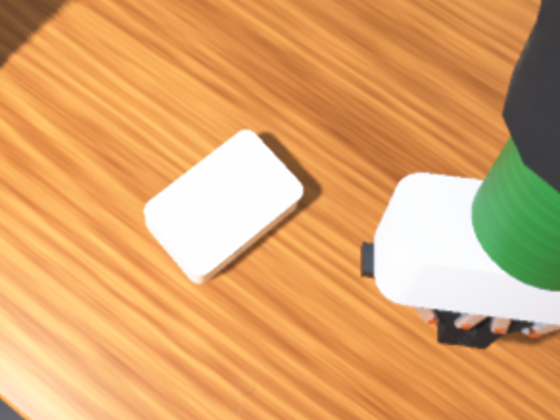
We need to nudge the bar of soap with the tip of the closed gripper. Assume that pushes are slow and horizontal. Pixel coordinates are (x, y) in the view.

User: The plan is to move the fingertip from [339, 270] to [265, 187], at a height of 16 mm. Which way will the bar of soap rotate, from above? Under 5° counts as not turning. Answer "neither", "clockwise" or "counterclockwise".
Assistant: counterclockwise
